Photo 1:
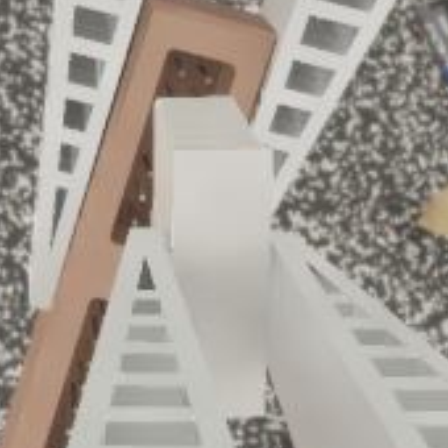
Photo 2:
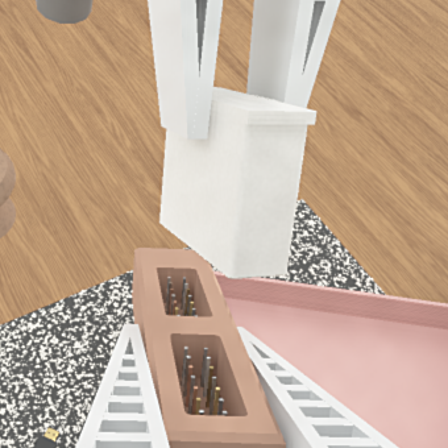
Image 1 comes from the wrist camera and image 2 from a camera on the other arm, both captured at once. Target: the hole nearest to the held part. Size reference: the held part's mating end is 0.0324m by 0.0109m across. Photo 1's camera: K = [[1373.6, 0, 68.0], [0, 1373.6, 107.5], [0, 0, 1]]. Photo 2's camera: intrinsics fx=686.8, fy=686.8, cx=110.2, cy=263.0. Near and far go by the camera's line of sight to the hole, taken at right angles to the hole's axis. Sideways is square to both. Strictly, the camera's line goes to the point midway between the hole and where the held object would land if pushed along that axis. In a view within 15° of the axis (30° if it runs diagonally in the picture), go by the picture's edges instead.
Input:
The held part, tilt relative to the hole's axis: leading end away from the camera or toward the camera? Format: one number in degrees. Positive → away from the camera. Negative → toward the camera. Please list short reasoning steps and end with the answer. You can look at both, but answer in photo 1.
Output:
If it were straight, the held part would be seen about 21° from end-on
It's seen about 21° from end-on
Its rear end leans 21 - 21 = 0°
Final answer: 0

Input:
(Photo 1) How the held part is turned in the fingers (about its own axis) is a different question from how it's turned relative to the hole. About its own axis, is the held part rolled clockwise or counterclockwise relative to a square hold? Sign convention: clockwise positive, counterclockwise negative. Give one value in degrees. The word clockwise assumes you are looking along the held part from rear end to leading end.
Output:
-3

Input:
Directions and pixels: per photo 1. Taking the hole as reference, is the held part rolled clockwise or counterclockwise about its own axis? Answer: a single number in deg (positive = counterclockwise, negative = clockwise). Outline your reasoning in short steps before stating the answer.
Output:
Across its leading end, its midline runs from (153, 211) to (232, 210)
Matched to the hole, that would run from (154, 201) to (230, 221)
So it's rolled about 16° counterclockwise
Final answer: 16

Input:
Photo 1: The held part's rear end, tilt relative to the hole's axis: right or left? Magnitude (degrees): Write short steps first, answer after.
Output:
Leading end at (192, 211)
20 mm back along its center line: (212, 265)
If it were straight, that would be at (213, 265)
The difference has a component of 0.4 px left
At about 8.17 px/mm, that's 0.4 / 8.17 = 0.0 mm
Its rear end leans asin(0.0 / 20) = 0° that way
Final answer: 0°
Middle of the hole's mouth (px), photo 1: (172, 155)
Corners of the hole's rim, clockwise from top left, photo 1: (168, 46), (238, 65), (175, 259), (107, 242)
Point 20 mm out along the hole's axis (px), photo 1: (187, 197)
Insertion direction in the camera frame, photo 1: [-0.04, -0.26, 0.96]
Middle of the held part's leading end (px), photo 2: (216, 246)
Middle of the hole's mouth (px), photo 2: (204, 370)
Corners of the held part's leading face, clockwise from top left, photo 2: (158, 222), (207, 220), (289, 275), (229, 280)
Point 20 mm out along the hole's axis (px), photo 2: (214, 275)
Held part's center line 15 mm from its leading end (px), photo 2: (225, 165)
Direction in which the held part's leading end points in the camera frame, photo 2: [-0.05, 0.94, 0.34]
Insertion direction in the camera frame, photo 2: [-0.04, 0.94, 0.34]
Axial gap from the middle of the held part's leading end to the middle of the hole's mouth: 25.6 mm
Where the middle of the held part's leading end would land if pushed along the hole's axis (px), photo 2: (204, 370)
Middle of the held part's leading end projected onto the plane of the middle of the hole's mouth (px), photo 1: (172, 155)
